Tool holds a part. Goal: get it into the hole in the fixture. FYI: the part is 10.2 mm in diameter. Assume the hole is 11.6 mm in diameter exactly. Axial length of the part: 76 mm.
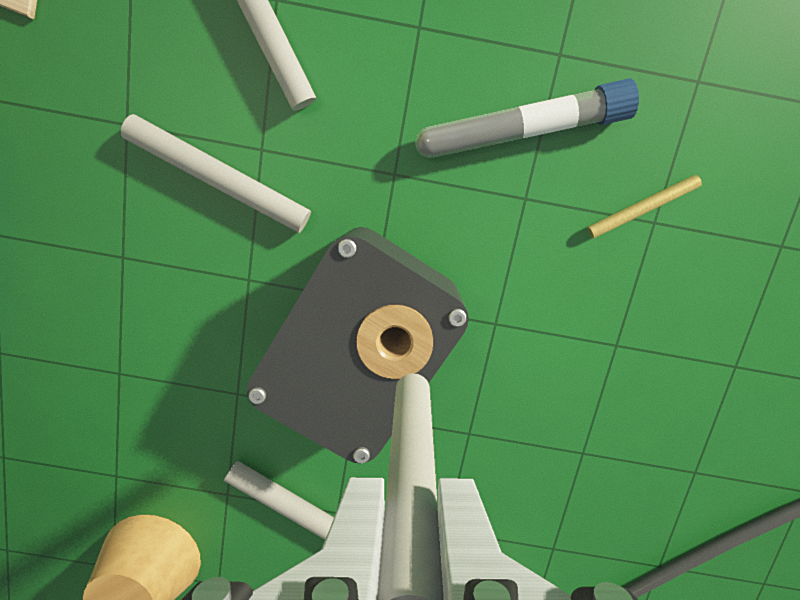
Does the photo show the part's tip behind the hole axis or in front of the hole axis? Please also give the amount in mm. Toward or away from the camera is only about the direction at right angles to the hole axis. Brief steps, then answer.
Tip at (412, 389), hole at (394, 343)
Gap along the axis ≈ 26.8 mm
Pushed straight in, it lands at (412, 357)
Its miss has a component of 13.3 px away from the viewer
Scale that way ≈ 2.62 px/mm
Offset = 13.3 / 2.62 = 5.1 mm
Answer: 5.1 mm behind
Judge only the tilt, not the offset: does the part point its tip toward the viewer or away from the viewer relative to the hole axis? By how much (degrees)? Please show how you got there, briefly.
If it were straight, the part would be seen about 25° from end-on
It's seen about 26° from end-on
Its back end leans 26 - 25 = 1° away from the viewer, so its tip points toward the viewer
Answer: 1 deg toward
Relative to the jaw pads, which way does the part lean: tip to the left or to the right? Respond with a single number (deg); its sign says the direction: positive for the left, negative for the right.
0
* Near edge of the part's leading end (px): (413, 373)
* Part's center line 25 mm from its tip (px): (412, 433)
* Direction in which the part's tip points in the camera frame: [0.02, -0.26, 0.96]
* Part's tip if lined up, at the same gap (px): (391, 372)
